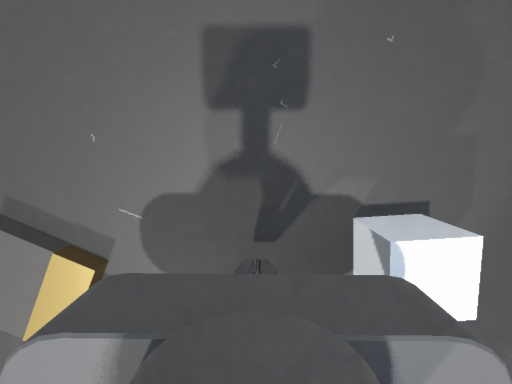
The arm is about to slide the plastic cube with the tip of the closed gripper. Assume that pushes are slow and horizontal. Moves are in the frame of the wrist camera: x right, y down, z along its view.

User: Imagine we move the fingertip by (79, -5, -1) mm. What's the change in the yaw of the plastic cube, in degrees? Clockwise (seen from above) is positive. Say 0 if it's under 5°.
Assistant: 0

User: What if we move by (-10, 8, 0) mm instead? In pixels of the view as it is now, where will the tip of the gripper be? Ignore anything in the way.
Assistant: (239, 275)

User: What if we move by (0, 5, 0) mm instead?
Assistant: (255, 270)
